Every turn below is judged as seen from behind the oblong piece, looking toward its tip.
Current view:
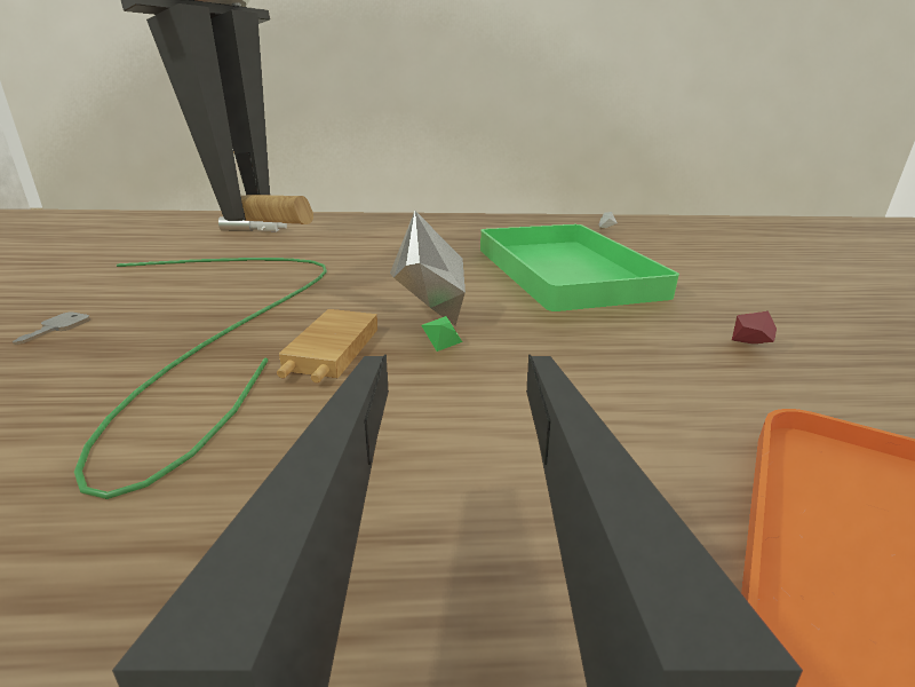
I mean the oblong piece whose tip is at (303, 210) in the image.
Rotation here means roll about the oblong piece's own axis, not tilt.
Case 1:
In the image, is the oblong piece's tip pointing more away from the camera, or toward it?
toward

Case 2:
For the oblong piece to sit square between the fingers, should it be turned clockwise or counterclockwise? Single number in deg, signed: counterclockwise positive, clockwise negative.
15

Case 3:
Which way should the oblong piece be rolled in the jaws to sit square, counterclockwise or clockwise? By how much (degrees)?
15° counterclockwise
